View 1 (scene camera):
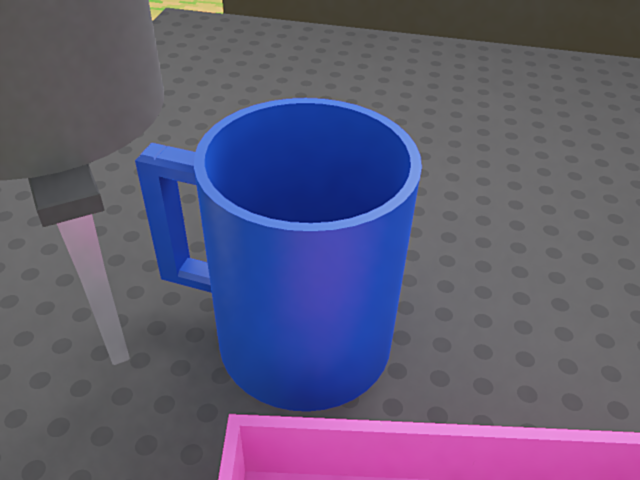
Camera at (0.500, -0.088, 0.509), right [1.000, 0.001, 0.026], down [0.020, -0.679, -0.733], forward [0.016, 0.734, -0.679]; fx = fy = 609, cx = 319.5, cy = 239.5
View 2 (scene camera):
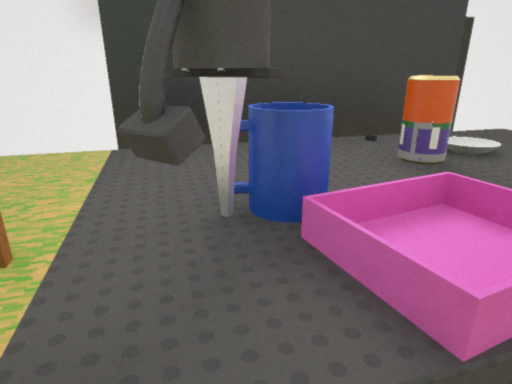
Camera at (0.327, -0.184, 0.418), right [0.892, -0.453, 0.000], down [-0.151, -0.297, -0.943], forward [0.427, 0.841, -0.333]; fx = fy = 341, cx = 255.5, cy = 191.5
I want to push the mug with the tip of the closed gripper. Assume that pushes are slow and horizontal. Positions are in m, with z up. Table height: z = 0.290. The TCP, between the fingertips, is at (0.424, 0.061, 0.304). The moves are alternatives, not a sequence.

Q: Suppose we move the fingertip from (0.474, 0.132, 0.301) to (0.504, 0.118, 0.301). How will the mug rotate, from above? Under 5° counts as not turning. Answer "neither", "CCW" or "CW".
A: CW

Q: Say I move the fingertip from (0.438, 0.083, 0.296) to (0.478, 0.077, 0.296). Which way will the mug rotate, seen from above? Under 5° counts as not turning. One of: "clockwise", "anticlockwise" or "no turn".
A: anticlockwise

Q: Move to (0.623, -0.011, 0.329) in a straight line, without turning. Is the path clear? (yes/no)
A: no
